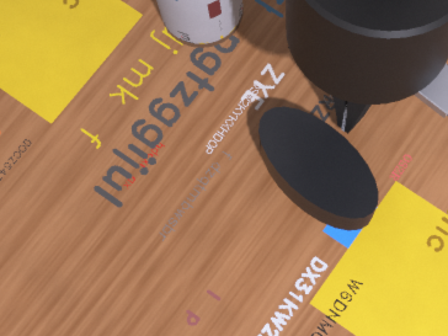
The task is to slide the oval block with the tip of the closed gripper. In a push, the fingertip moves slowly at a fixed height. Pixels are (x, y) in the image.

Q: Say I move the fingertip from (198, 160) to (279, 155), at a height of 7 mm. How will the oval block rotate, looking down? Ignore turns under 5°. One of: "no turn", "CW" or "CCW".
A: CW
